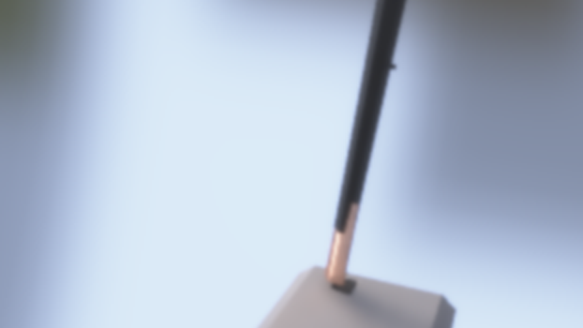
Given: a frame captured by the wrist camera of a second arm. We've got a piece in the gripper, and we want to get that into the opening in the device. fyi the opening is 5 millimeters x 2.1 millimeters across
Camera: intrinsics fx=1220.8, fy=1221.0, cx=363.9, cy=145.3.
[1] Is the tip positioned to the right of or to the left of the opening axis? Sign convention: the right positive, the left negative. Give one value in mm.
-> -1.1
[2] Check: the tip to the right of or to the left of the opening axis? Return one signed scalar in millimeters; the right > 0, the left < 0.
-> -1.1
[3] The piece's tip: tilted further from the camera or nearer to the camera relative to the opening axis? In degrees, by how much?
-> 7 deg nearer
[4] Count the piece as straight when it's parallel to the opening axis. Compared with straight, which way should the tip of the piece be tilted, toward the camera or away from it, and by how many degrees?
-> Away from the camera, 7°
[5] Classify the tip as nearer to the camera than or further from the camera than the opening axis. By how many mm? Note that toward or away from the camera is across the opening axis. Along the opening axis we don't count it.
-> 0.1 mm nearer
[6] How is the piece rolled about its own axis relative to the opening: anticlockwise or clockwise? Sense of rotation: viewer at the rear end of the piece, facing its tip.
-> Anticlockwise
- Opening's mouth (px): (344, 285)
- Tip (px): (333, 279)
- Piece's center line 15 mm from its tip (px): (364, 127)
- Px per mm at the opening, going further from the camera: 3.1
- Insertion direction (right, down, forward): [-0.19, 0.96, 0.19]
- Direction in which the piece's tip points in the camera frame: [-0.20, 0.98, 0.07]
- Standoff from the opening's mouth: 0.4 mm
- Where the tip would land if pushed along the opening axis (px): (332, 283)
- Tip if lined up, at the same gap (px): (344, 281)
